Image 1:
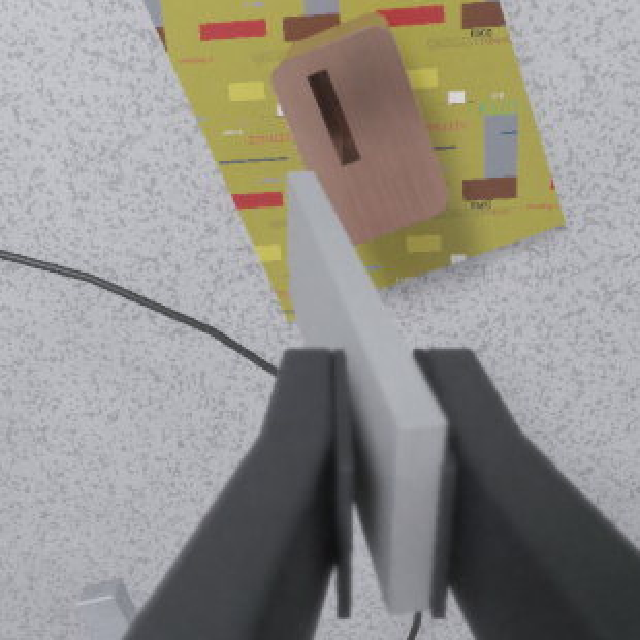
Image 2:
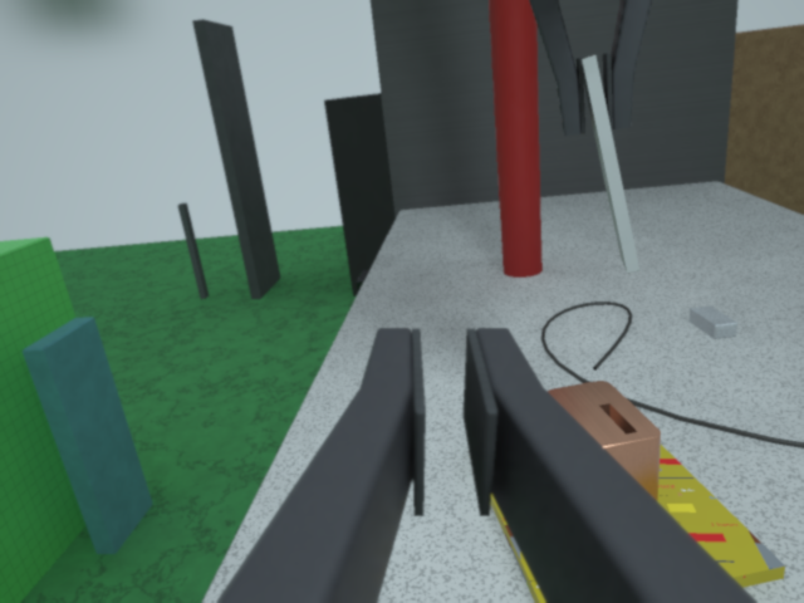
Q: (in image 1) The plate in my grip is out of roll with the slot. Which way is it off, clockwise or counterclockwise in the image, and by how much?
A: Clockwise, by 22°.

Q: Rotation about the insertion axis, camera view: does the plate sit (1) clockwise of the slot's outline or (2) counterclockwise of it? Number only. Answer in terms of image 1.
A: 1

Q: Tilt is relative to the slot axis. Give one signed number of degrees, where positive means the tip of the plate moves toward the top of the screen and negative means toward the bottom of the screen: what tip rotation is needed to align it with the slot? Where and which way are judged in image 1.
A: -3

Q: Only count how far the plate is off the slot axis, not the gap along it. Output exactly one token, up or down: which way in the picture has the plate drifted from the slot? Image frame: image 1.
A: down

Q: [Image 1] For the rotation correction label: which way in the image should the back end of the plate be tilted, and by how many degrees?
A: Left, 11°

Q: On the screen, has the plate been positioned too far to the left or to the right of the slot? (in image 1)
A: It has been positioned too far to the left.
